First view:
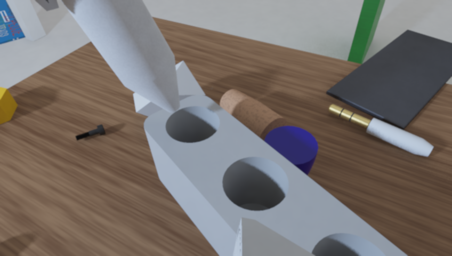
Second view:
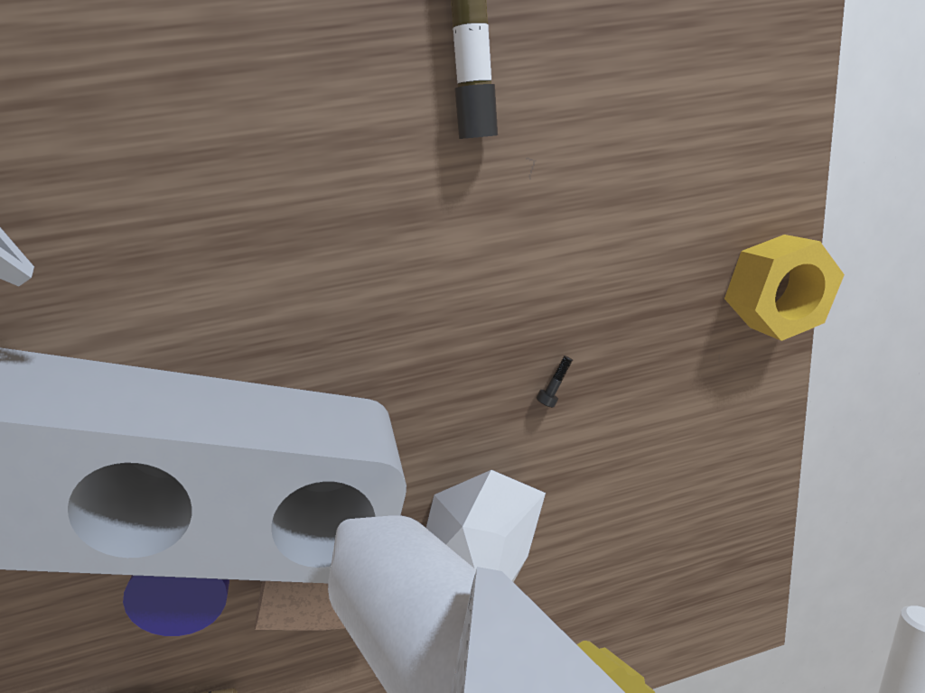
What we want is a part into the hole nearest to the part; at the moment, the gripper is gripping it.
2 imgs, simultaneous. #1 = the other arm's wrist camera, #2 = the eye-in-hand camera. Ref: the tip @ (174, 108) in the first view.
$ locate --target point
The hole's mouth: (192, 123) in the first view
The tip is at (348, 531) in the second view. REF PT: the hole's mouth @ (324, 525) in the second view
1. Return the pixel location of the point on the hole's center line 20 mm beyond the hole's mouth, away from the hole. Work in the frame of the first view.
(188, 92)
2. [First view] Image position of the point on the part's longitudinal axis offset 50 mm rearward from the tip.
(113, 16)
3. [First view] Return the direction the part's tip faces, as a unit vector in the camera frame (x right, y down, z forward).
[0.39, 0.70, 0.59]
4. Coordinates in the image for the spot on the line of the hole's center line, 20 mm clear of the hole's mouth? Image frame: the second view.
(324, 574)
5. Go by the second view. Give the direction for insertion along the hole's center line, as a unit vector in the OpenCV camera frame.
[-0.23, -0.32, 0.92]
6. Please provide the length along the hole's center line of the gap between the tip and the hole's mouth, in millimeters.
10.6 mm
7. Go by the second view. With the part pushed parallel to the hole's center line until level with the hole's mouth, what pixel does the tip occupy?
(346, 507)
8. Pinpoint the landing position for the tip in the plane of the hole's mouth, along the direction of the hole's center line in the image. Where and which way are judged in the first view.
(177, 123)
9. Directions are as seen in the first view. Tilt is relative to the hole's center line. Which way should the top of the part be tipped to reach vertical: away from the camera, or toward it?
toward
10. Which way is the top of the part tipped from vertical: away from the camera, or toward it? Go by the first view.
away
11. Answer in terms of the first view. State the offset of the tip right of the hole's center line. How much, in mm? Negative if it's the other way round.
-7.9
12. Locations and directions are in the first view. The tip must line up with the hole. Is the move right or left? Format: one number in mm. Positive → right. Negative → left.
7.9
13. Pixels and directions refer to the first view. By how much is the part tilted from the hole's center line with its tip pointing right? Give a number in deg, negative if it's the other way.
20
